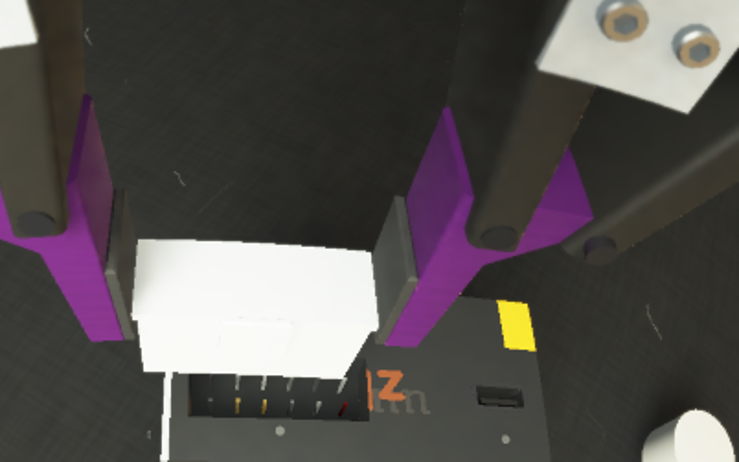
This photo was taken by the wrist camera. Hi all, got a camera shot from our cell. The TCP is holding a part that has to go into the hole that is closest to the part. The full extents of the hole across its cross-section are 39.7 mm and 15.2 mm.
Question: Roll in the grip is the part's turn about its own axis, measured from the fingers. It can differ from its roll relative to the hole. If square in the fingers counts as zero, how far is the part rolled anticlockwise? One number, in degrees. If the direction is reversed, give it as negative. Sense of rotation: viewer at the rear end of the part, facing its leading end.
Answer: 0

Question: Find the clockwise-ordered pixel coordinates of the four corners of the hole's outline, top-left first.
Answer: [189, 352], [365, 358], [369, 421], [187, 416]

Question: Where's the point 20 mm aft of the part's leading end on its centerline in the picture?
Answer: [254, 290]

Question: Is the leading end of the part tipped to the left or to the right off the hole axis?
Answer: Left

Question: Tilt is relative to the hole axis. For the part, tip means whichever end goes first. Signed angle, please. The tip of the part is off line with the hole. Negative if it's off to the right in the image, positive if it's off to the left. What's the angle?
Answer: 3°

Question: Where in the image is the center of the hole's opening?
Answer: [279, 386]

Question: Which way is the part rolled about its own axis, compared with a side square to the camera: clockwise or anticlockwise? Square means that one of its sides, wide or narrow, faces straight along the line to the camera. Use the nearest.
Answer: Anticlockwise

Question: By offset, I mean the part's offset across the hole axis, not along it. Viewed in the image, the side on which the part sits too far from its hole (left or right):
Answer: Left

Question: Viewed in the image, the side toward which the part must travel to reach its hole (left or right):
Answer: Right

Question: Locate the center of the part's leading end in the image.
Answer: [244, 341]

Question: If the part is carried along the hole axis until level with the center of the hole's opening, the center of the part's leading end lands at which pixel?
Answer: [241, 369]

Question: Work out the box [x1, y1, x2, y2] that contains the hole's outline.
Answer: [187, 352, 369, 421]

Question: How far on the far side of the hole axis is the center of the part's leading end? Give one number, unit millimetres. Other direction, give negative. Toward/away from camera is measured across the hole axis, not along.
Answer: 2

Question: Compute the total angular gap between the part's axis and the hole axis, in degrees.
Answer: 3°
